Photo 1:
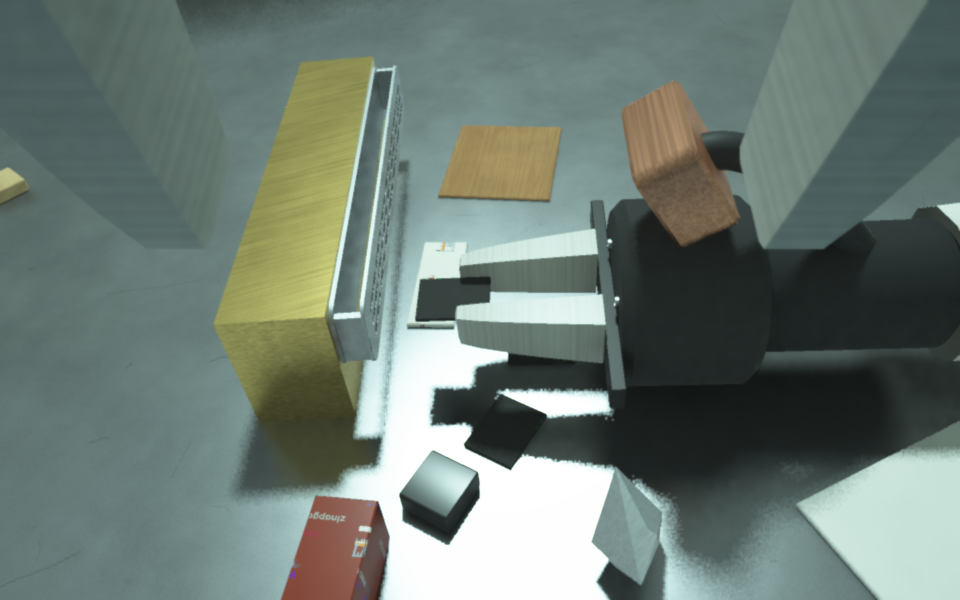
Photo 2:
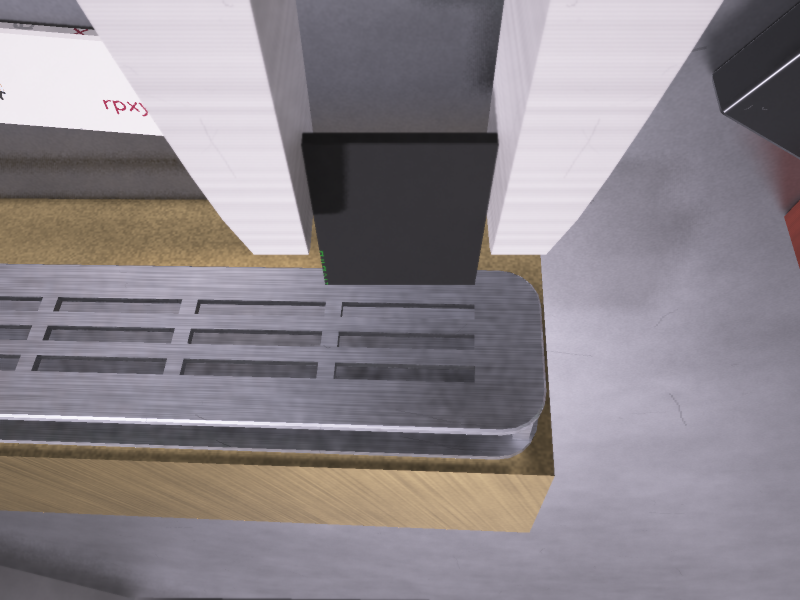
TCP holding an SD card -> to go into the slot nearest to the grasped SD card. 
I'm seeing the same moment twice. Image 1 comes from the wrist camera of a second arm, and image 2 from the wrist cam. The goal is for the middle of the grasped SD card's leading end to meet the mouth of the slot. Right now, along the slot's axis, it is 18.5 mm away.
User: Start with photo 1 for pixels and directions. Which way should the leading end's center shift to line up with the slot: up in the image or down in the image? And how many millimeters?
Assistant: up, 1 mm

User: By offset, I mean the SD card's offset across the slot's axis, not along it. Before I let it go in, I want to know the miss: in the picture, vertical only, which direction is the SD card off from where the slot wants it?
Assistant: Down

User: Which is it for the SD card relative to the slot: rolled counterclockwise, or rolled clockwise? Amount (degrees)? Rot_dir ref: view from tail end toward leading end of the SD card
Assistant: counterclockwise, 3 degrees

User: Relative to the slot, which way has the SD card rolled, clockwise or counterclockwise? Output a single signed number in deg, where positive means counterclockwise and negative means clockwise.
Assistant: 3

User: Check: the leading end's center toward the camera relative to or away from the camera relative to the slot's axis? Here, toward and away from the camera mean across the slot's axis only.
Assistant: away

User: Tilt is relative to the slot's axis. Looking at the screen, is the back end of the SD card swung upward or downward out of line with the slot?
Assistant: downward

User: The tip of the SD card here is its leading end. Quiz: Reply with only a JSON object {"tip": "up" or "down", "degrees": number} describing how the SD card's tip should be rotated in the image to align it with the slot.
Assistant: {"tip": "down", "degrees": 2}

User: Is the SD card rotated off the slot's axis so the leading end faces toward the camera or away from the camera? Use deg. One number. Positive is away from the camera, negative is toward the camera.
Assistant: 2
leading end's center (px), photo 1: (417, 300)
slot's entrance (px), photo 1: (375, 301)
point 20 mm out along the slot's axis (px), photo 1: (420, 298)
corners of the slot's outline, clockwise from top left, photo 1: (377, 279), (378, 284), (373, 324), (372, 319)
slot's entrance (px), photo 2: (405, 340)
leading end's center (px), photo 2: (400, 280)
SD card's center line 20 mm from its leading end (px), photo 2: (400, 200)
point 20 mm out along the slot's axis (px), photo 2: (399, 281)
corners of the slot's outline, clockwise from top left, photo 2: (338, 331), (474, 334), (474, 350), (336, 347)
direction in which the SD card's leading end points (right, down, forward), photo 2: [0.00, 0.52, 0.85]
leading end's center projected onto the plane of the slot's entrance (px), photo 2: (405, 335)
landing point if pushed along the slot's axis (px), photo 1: (375, 302)

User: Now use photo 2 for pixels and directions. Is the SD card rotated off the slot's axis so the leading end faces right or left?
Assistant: left
